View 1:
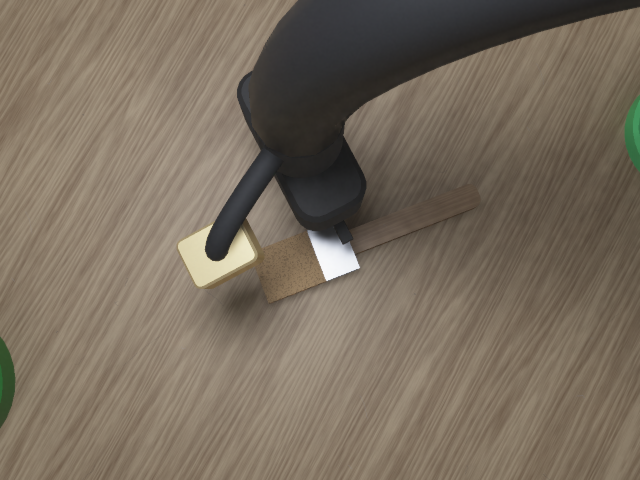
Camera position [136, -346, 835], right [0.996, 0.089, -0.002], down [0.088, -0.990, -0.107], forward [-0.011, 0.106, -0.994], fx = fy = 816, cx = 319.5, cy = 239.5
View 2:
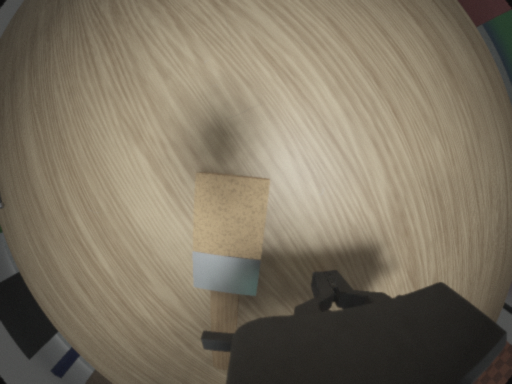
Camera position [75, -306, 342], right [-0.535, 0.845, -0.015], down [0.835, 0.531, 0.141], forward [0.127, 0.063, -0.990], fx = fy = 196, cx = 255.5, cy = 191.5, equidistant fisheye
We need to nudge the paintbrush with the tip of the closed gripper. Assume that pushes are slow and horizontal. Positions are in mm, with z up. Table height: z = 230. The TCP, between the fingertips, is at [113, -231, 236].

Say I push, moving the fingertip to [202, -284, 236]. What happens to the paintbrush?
It slides, and turns clockwise by about 25° (seen from above).
